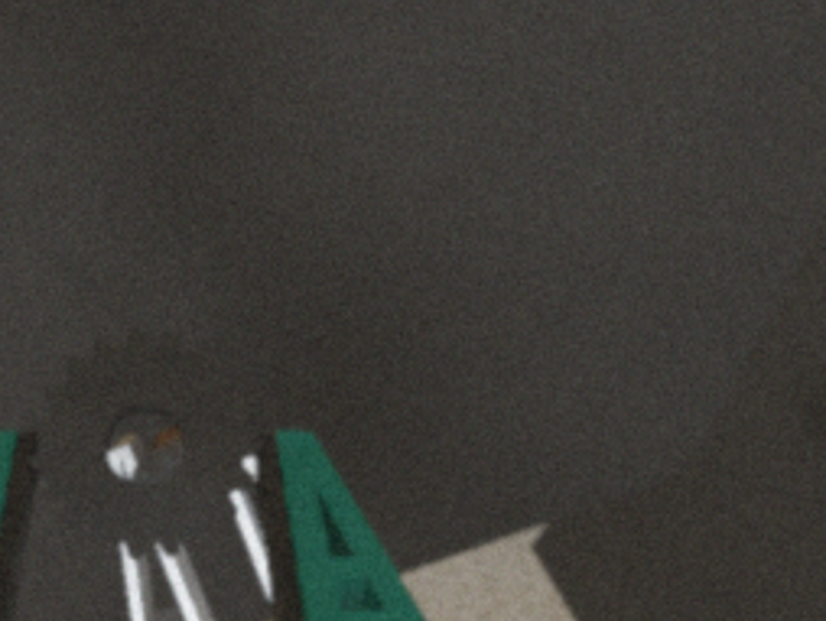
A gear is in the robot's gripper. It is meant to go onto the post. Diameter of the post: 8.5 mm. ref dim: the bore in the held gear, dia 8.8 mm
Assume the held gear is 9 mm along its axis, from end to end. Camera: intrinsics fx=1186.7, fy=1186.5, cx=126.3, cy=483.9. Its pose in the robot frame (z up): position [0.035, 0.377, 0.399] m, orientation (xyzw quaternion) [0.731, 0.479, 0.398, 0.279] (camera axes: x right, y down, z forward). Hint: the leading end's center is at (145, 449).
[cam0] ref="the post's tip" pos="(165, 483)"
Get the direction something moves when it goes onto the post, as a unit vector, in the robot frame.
[0.83, 0.13, -0.55]

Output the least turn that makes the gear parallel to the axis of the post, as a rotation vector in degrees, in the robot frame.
[4, 5, 7]

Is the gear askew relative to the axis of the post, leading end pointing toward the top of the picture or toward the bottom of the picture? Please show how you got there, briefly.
Leading end at (145, 449)
10 mm back along its center line: (144, 442)
If it were straight, that would be at (135, 455)
The difference has a component of 12.3 px toward the top of the picture
At about 9.21 px/mm, that's 12.3 / 9.21 = 1.3 mm
Its tail end leans asin(1.3 / 10) = 7° that way, so its leading end points toward the bottom of the picture
Final answer: Down

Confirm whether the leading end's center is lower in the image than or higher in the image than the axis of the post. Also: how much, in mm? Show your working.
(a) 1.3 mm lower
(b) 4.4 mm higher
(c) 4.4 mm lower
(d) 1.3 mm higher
Leading end at (145, 449), post at (165, 483)
Gap along the axis ≈ 5.5 mm
Pushed straight on, it lands at (150, 447)
Its miss has a component of 36.4 px toward the top of the picture
Scale that way ≈ 8.21 px/mm
Offset = 36.4 / 8.21 = 4.4 mm
Final answer: b

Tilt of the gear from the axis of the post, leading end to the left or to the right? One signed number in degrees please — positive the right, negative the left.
-6
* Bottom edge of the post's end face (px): (165, 518)
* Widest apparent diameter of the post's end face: 70 px
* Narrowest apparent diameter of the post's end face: 69 px
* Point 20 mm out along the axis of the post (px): (146, 500)
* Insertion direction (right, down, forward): [0.13, -0.09, 0.99]
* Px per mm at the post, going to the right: 8.2
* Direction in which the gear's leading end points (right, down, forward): [0.03, 0.04, 1.00]
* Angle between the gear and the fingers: 36°
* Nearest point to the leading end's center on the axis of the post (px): (160, 487)
